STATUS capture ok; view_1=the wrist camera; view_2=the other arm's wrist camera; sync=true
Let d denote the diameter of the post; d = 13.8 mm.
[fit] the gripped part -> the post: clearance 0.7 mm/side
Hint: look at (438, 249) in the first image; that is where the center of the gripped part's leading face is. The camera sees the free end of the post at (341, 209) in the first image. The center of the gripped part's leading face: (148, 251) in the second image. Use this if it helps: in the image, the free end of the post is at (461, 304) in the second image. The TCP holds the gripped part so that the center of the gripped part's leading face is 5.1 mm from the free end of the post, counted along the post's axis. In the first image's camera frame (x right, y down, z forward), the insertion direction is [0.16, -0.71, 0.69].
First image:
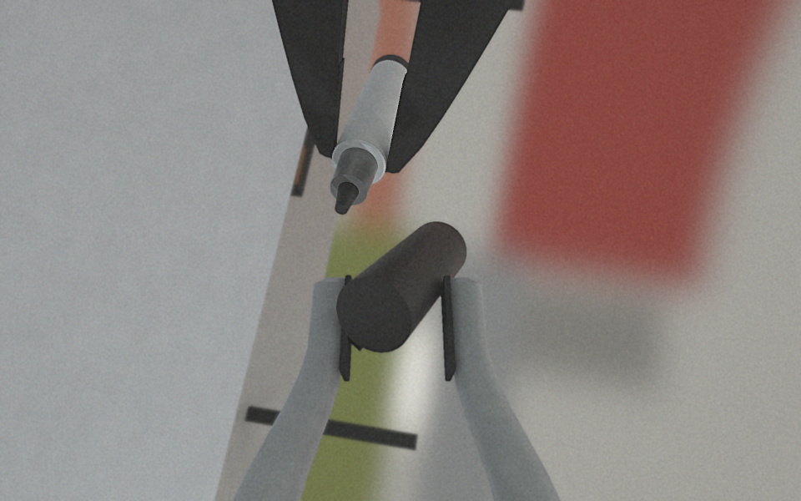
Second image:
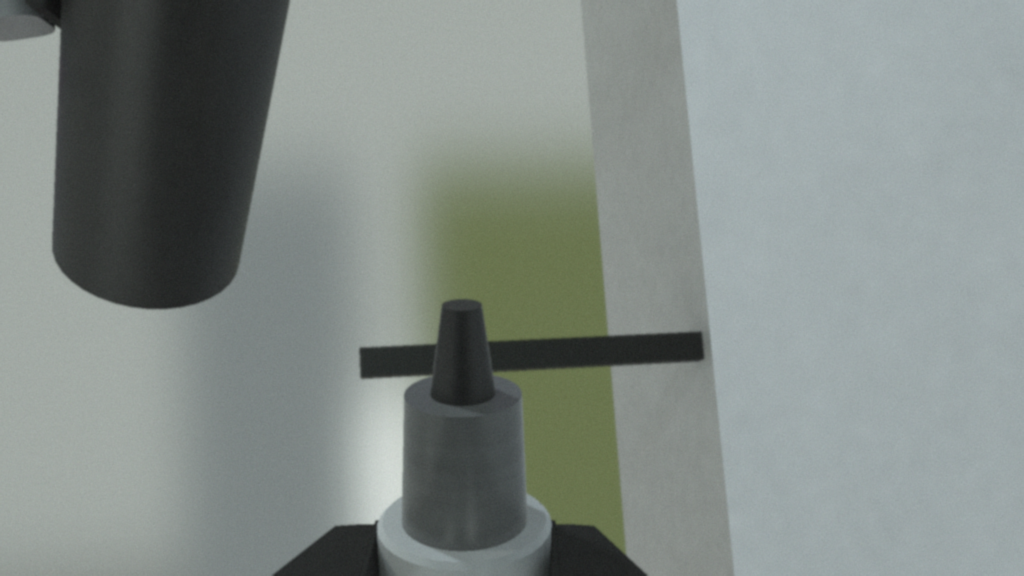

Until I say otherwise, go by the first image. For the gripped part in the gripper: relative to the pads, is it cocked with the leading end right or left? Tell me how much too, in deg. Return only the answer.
22° right
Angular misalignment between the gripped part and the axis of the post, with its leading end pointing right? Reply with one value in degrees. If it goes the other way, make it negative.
19
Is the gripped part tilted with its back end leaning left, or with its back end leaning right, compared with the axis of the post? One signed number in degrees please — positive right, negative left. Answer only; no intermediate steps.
-19
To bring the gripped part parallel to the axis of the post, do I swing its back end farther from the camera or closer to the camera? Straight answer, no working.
Farther
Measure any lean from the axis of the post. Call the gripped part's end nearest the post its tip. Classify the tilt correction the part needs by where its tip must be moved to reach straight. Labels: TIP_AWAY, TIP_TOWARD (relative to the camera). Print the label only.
TIP_TOWARD
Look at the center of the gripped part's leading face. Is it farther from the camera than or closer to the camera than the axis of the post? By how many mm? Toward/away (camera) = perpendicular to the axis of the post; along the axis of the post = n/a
1.2 mm farther
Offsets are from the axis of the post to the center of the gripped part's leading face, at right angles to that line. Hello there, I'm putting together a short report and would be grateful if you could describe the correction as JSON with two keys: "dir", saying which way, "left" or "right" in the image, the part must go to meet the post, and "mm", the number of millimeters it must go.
{"dir": "left", "mm": 32.0}
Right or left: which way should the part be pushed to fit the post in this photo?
It should be pushed to the left.
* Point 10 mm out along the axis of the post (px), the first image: (332, 231)
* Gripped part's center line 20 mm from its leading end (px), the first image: (415, 272)
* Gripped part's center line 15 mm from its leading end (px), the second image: (163, 127)
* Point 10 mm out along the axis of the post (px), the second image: (460, 208)
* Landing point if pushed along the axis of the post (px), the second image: (153, 299)
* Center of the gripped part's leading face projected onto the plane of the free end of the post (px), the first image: (440, 238)
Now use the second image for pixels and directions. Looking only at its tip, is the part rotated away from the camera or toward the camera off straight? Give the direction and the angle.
Away from the camera, 26°
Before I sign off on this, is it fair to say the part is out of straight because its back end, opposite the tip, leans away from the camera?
No
